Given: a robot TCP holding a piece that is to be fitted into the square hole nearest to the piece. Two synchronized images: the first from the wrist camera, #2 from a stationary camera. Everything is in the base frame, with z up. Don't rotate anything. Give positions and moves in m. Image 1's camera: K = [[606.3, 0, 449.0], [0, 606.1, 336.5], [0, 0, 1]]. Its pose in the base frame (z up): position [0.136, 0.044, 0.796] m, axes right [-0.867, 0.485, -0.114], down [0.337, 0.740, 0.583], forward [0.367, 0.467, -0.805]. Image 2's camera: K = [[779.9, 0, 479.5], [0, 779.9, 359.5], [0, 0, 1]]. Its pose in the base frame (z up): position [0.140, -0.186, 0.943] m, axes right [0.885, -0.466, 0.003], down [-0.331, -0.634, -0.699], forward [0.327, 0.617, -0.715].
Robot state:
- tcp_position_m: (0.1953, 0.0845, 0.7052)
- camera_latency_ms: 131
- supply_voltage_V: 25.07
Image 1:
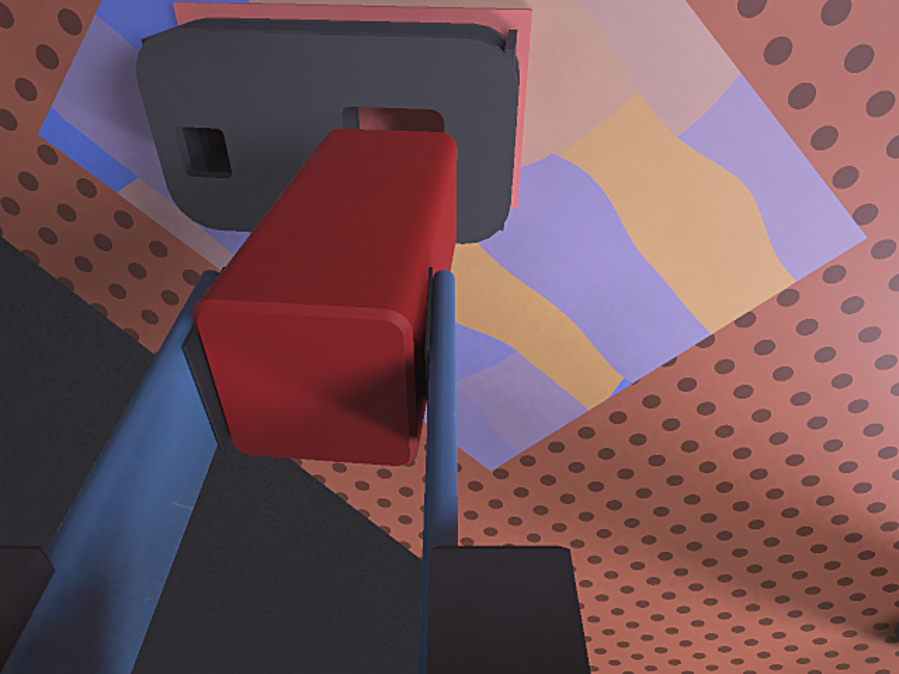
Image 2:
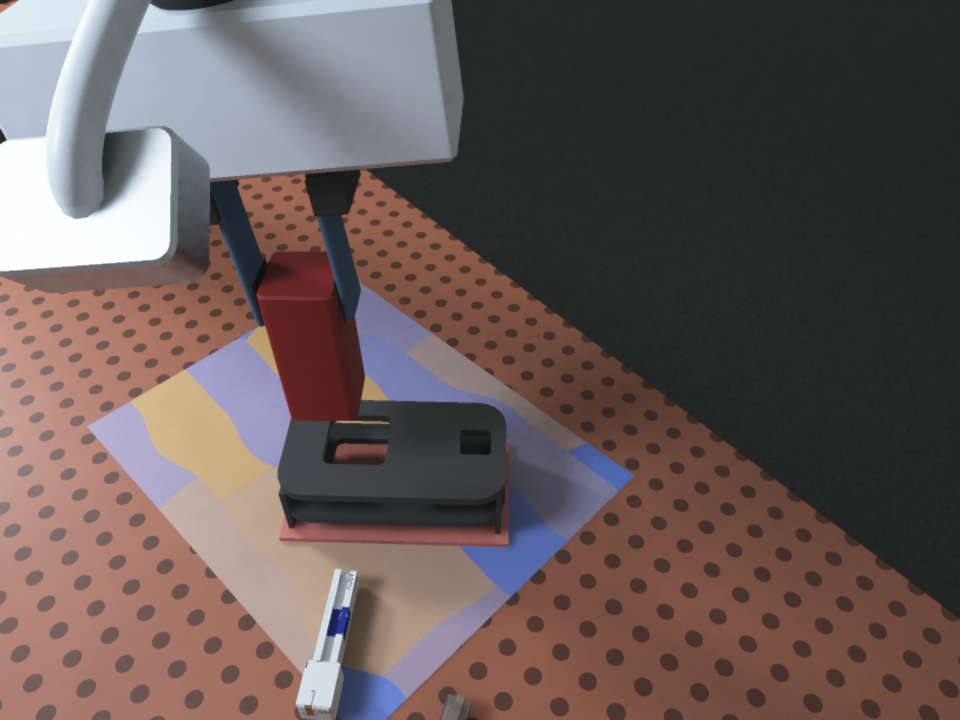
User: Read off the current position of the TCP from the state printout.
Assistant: (0.1953, 0.0845, 0.7052)

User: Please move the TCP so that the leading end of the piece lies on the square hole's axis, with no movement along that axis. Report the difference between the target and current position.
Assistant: (0.0113, 0.0020, 0.0000)

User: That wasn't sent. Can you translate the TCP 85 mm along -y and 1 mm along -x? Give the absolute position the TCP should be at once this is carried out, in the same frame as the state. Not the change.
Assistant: (0.1943, -0.0005, 0.7052)

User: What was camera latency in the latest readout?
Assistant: 131 ms
